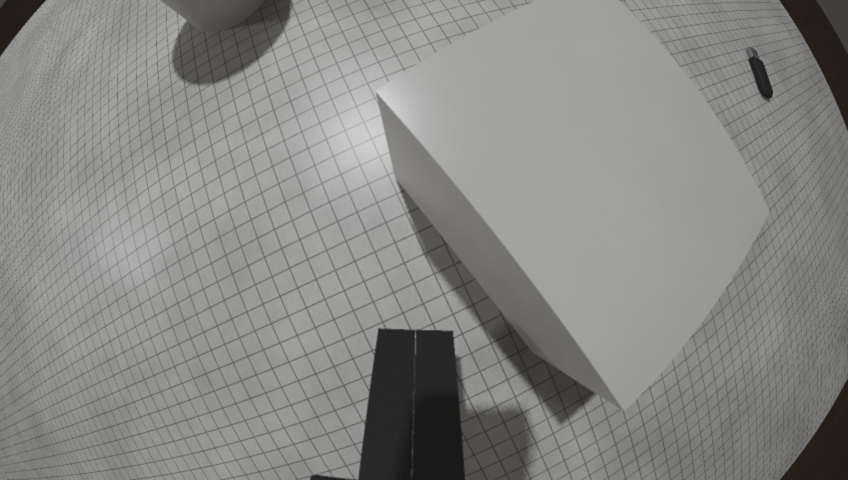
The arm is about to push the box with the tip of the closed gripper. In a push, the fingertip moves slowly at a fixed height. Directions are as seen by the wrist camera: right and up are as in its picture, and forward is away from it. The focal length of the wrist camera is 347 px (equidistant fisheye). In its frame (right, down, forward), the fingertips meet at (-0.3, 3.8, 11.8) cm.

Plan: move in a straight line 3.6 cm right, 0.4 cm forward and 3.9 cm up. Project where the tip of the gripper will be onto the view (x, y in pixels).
(514, 238)

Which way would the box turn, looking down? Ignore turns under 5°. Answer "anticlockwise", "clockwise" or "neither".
neither

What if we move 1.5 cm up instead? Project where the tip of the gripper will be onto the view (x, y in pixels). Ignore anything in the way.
(415, 306)
